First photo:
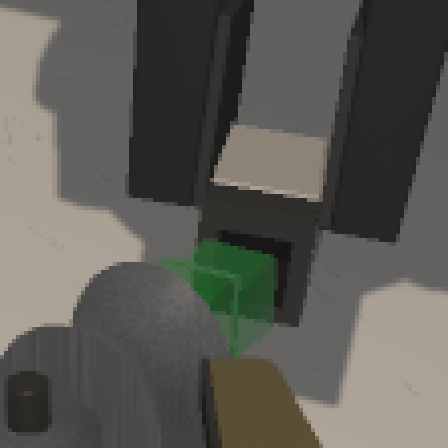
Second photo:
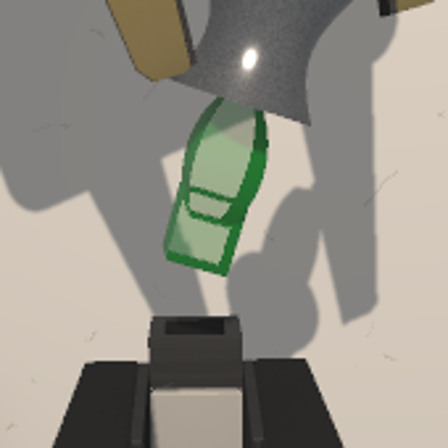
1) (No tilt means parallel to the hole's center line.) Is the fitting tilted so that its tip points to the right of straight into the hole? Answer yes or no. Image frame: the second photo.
no

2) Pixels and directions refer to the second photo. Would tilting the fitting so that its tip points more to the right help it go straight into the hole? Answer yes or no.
yes

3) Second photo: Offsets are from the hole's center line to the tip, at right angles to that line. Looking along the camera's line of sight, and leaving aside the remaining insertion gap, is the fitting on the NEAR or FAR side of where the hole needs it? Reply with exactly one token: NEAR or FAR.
NEAR
